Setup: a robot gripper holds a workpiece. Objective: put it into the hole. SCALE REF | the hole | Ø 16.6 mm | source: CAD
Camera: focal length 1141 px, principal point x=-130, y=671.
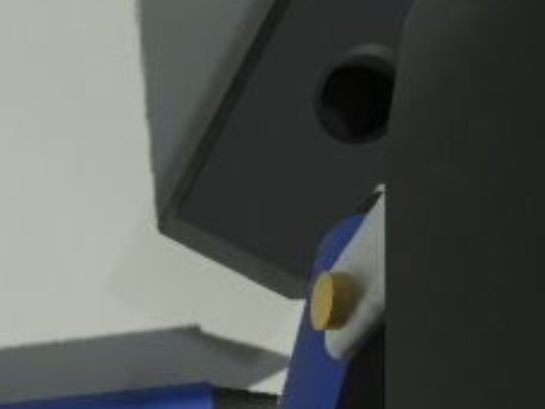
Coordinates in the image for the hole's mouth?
x=362, y=94

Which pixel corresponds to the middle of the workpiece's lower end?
x=382, y=187

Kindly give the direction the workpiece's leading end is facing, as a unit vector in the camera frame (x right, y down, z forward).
[0.36, -0.72, 0.59]

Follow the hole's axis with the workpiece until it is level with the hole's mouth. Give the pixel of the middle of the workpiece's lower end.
x=301, y=216

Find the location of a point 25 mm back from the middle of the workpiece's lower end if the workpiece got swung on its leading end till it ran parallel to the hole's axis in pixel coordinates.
x=428, y=171

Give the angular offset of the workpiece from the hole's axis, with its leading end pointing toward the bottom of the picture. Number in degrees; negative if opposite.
-31

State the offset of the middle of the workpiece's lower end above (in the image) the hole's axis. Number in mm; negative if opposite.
-24.4

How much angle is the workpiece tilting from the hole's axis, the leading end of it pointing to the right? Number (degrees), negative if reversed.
14
